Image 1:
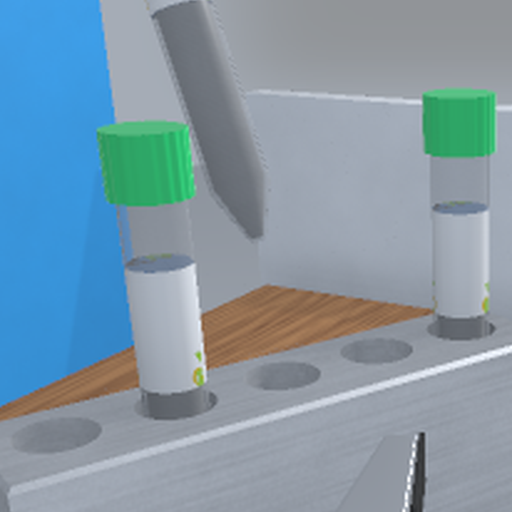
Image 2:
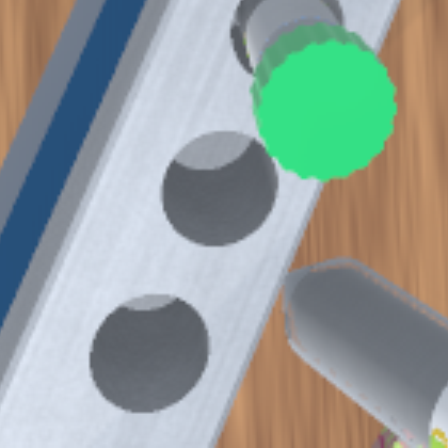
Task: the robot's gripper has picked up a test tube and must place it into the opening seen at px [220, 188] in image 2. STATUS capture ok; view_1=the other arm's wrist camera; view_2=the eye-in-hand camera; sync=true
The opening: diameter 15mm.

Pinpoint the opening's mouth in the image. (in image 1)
(282, 375)

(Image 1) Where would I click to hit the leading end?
(258, 241)

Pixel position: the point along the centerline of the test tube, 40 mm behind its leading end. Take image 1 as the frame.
(190, 32)

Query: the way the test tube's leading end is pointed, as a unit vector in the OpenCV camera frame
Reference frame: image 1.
[0.28, 0.94, 0.21]

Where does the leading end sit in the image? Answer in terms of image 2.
(293, 282)

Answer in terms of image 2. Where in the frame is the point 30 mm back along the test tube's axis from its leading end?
(413, 368)

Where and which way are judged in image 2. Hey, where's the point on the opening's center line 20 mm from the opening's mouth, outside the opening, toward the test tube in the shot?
(228, 232)

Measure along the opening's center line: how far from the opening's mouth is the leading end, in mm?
25 mm

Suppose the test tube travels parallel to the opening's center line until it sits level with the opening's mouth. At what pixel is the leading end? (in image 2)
(277, 223)

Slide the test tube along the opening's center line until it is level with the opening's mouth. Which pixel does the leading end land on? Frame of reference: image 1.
(268, 360)

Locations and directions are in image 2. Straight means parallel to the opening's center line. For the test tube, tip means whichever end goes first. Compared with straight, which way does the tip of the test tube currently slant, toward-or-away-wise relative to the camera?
Toward the camera

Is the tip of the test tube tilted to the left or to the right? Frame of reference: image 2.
The tip is tilted to the left.

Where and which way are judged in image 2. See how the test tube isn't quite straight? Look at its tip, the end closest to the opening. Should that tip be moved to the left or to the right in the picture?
Right

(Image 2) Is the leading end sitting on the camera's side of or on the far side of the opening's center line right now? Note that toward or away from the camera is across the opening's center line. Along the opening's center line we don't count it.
Far side

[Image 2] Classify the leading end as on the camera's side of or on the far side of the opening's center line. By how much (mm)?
Far side, 7 mm

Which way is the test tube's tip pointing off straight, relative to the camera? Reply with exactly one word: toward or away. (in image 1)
toward

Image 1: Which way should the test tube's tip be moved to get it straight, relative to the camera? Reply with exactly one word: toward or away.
away

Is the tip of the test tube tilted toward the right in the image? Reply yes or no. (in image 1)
yes

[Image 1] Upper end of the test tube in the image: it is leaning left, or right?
left
